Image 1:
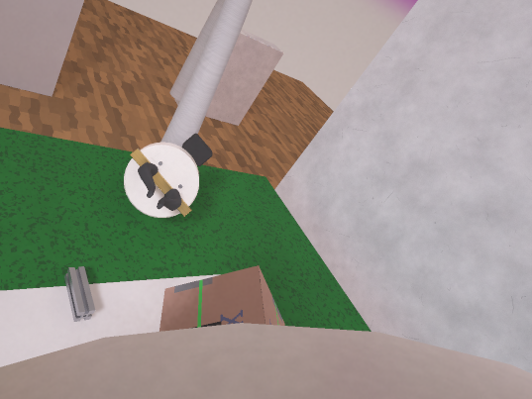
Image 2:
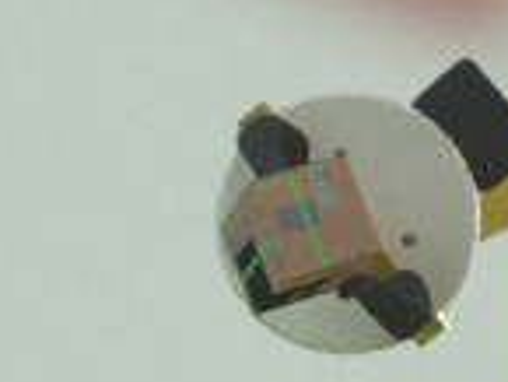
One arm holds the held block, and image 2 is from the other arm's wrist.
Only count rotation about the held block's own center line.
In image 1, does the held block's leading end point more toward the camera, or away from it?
away

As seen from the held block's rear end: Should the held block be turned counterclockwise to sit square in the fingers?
no

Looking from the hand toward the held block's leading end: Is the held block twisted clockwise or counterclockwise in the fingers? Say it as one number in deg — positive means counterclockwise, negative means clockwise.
+19
